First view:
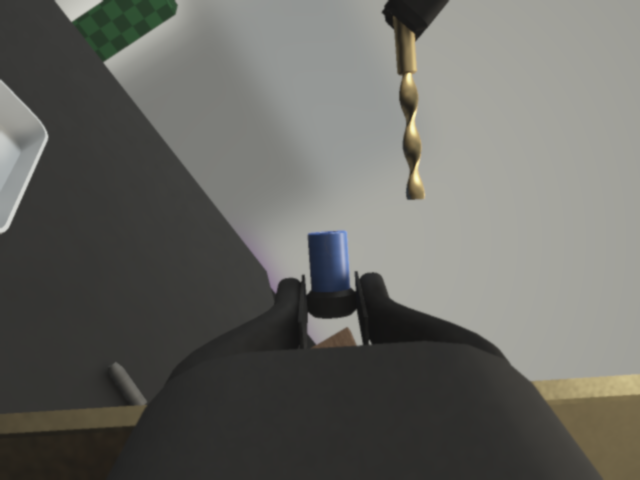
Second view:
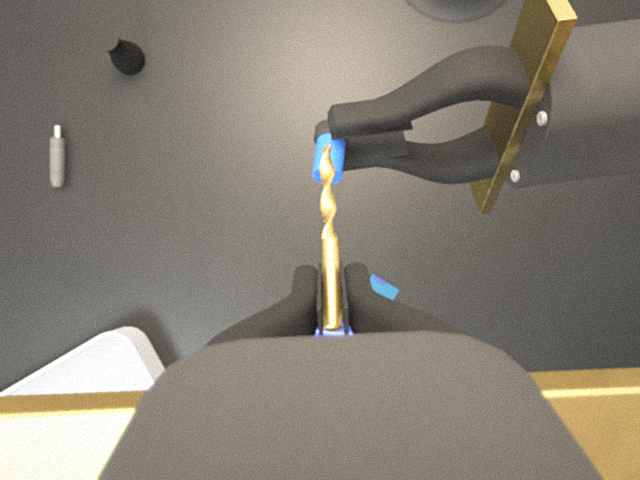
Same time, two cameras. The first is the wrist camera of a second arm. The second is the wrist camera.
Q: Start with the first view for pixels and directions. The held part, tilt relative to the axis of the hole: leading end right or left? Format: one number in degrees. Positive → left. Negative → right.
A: -1
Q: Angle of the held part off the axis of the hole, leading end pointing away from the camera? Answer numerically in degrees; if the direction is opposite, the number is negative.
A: 7
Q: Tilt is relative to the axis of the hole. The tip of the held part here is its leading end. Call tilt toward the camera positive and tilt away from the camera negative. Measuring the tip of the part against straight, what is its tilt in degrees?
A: -7°
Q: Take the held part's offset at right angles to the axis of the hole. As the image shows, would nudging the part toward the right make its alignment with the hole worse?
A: Yes
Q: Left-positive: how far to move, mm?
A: 26 mm
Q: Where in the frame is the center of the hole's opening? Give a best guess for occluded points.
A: [326, 232]
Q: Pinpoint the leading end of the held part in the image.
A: [415, 199]
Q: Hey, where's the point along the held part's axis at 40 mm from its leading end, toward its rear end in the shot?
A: [405, 51]
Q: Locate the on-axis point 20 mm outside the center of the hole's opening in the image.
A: [322, 162]
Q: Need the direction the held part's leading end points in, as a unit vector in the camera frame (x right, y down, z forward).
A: [0.10, 0.98, 0.18]
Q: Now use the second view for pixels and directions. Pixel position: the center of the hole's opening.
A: [327, 176]
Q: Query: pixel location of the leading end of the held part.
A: [326, 149]
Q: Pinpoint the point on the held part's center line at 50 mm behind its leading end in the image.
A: [331, 289]
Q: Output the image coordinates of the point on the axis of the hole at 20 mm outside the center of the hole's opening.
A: [321, 220]
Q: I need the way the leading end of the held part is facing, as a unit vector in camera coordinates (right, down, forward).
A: [-0.02, -0.89, 0.46]
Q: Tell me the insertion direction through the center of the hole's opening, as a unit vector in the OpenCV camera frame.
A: [0.10, -0.87, 0.48]
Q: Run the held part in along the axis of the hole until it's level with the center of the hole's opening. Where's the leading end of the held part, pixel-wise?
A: [329, 131]
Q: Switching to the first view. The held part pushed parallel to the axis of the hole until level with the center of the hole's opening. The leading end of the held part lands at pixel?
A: [417, 226]
